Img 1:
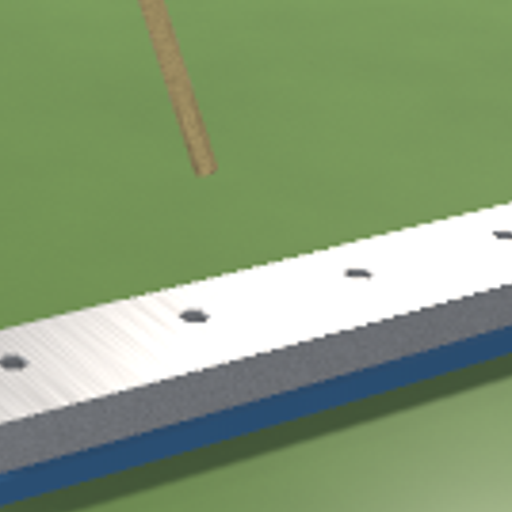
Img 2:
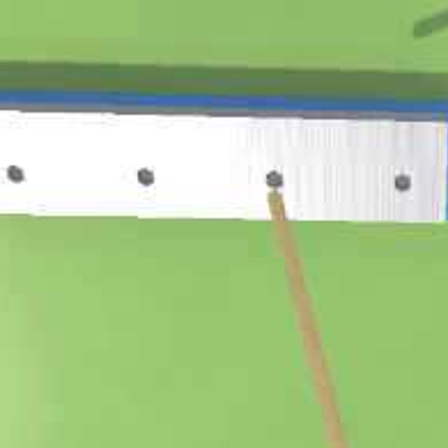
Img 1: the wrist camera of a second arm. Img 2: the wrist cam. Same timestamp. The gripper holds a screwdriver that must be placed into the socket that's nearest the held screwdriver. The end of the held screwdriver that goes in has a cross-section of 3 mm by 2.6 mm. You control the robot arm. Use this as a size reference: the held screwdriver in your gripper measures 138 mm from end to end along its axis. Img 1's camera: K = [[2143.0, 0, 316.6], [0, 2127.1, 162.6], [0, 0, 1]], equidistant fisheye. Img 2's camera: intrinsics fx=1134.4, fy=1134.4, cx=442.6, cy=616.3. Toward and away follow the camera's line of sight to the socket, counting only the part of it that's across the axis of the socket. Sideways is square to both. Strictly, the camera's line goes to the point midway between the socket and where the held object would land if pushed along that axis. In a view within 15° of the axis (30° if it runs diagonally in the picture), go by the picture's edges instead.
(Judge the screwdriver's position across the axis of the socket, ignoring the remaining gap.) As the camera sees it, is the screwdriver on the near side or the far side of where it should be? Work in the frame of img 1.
the near side
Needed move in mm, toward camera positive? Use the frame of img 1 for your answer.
-4.7 mm
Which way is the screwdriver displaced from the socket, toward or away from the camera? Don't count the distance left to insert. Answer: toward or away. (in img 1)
toward
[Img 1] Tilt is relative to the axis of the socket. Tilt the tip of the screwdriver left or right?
Left
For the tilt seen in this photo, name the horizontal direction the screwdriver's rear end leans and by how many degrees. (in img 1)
Left, 21°
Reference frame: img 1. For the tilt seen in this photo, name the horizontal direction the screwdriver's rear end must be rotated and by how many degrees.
Right, 21°
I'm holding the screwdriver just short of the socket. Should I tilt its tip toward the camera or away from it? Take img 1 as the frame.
Away from the camera.
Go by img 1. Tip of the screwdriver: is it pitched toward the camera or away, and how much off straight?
Toward, 6°
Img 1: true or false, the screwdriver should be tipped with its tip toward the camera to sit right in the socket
false
